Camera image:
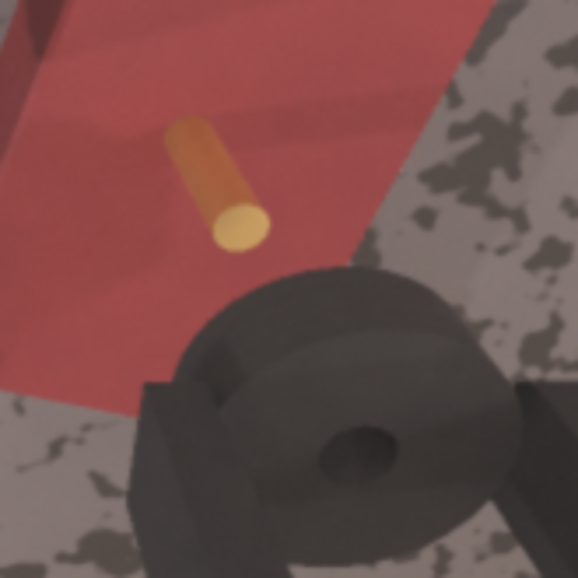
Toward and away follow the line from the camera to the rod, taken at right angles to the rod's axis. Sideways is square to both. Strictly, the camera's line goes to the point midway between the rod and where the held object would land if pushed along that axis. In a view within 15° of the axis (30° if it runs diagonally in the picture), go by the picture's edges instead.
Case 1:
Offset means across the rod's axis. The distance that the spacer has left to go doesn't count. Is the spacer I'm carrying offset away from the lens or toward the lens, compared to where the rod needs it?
It's offset away from the lens.
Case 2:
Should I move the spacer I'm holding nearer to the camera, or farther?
I should move it nearer.
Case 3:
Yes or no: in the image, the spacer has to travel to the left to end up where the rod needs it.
No
